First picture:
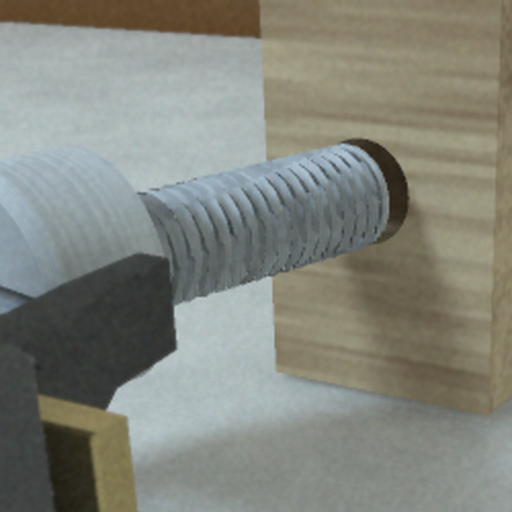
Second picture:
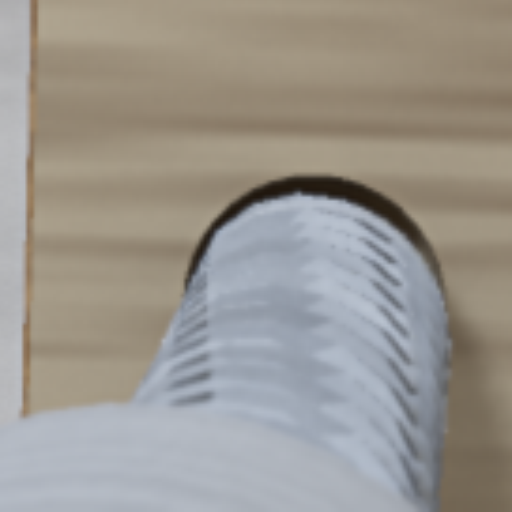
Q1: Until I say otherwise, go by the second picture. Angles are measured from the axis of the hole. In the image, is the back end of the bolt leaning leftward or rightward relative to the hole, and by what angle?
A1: Leftward, 13°
